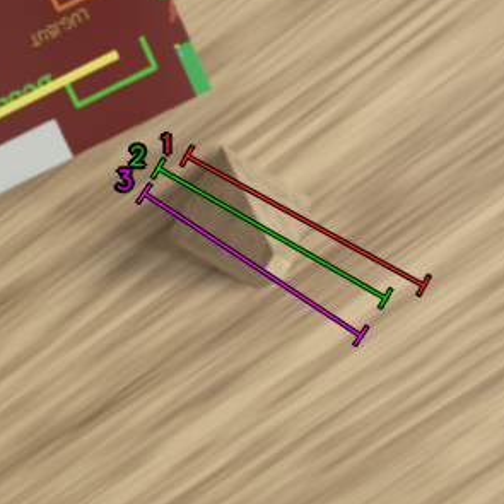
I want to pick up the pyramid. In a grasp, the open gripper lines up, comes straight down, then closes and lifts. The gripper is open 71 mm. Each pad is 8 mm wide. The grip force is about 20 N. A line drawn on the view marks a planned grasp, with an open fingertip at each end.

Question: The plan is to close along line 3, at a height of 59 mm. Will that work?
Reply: Yes.
